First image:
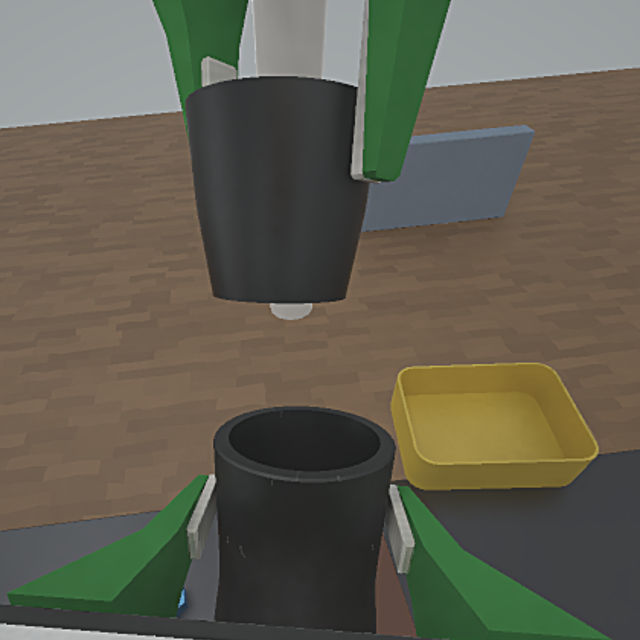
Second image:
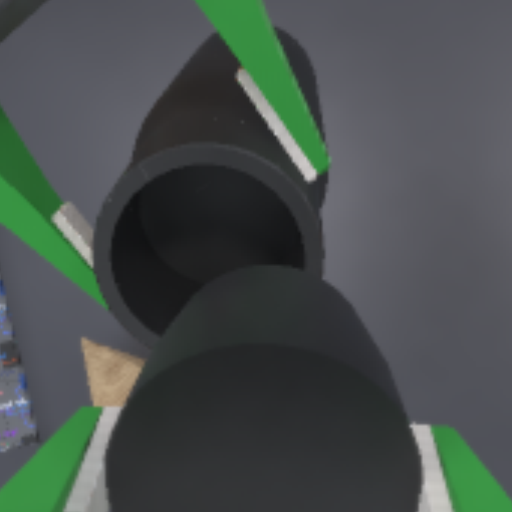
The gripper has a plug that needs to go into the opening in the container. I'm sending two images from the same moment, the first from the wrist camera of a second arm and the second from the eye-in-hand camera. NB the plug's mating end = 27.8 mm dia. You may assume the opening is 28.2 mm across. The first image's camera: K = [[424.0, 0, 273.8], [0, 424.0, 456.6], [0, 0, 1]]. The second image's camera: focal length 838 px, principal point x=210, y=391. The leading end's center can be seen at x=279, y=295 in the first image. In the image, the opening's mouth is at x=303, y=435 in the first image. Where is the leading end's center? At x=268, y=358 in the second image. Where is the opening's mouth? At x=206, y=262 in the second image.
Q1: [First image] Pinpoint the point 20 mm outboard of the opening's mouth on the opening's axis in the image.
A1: x=309, y=325
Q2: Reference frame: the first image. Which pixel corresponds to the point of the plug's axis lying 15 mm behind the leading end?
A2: x=281, y=198
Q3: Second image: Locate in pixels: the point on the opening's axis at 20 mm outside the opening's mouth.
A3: x=192, y=319
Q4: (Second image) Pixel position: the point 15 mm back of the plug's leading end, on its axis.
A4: x=264, y=422
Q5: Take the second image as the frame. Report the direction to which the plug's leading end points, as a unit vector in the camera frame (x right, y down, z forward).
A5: [0.08, -0.48, 0.87]
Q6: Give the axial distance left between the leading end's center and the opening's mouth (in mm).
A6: 23.7
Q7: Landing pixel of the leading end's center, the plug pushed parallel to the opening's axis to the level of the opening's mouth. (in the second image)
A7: x=272, y=285
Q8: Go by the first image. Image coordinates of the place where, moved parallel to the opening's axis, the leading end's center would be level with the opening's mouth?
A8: x=276, y=418
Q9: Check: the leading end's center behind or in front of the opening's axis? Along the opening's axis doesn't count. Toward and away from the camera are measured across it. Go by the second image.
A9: behind
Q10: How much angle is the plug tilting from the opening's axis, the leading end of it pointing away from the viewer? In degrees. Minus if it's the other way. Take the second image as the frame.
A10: 0
